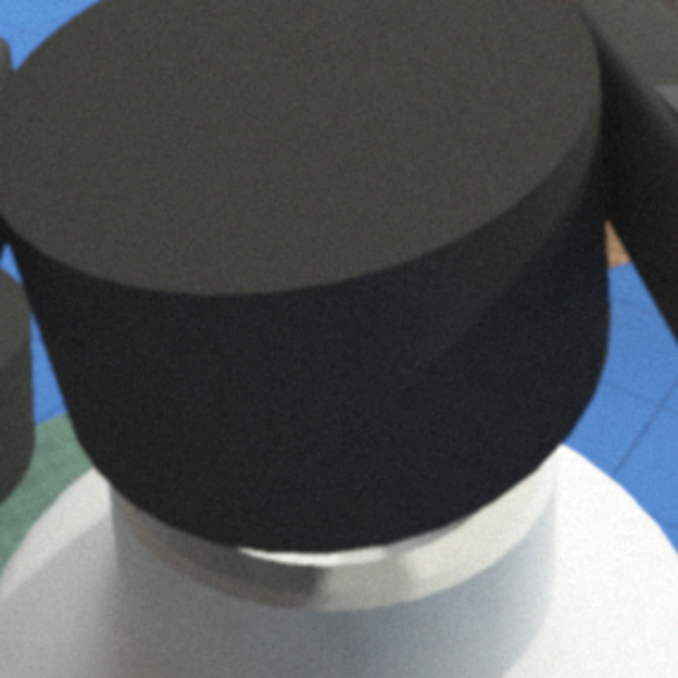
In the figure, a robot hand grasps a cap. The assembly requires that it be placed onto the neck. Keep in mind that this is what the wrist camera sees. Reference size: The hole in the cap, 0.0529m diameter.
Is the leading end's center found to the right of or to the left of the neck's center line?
right
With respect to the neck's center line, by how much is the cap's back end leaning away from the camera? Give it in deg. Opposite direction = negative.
-10
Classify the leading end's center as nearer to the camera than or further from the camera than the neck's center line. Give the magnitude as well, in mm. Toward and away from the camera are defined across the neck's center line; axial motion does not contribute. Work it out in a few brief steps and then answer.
Leading end at (329, 312), neck at (328, 422)
Gap along the axis ≈ 20.1 mm
Pushed straight on, it lands at (336, 468)
Its miss has a component of 46.3 px nearer to the camera
Scale that way ≈ 6.05 px/mm
Offset = 46.3 / 6.05 = 7.7 mm
Final answer: nearer, 7.7 mm
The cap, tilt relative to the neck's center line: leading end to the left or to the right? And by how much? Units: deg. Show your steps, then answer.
Leading end at (329, 312)
30 mm back along its center line: (283, 76)
If it were straight, that would be at (317, 48)
The difference has a component of 34.6 px to the left
At about 10.45 px/mm, that's 34.6 / 10.45 = 3.3 mm
Its back end leans asin(3.3 / 30) = 6° that way, so its leading end points to the right
Final answer: right, 6°
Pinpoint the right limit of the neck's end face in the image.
(544, 414)
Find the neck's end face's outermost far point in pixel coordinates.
(323, 299)
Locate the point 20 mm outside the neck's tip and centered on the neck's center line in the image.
(321, 272)
